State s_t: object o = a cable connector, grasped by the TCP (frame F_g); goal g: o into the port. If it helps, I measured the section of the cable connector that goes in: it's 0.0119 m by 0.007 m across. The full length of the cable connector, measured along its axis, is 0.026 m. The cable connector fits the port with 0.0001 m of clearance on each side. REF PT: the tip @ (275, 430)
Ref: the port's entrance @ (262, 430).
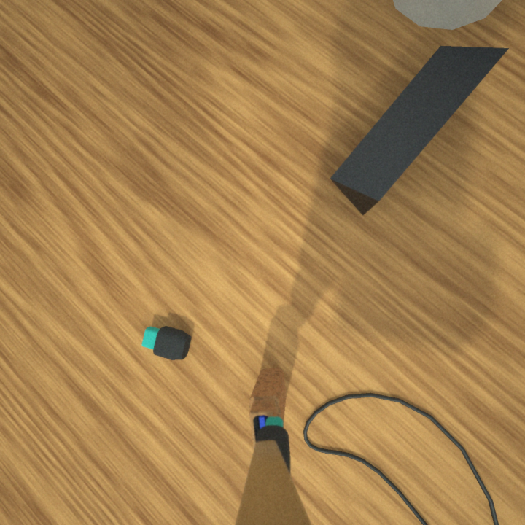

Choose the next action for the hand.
Tilt the cable connector's tail end 2° left and 5° to the near side, pivoting on its tip. Roll it 3° counterclockwise, as seen from its tail end. Move the cable connector 5.1 mm left and 1.7 mm to the far side. Then guide it straight in.

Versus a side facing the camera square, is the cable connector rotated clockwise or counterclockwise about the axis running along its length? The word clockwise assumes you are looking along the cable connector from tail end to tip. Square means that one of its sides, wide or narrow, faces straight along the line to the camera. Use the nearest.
counterclockwise

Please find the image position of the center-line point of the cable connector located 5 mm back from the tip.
(274, 438)

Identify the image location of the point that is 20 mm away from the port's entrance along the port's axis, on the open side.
(255, 464)

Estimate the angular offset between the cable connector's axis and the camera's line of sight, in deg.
35

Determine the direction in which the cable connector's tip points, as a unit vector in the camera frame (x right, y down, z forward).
[0.11, -0.04, 0.99]

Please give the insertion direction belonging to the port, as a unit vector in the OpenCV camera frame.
[0.13, 0.05, 0.99]

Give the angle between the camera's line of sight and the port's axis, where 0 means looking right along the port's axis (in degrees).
31

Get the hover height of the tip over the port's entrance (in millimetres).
0.7

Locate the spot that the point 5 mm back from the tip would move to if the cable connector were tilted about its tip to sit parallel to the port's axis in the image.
(274, 437)

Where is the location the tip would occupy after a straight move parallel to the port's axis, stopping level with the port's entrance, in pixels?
(275, 429)
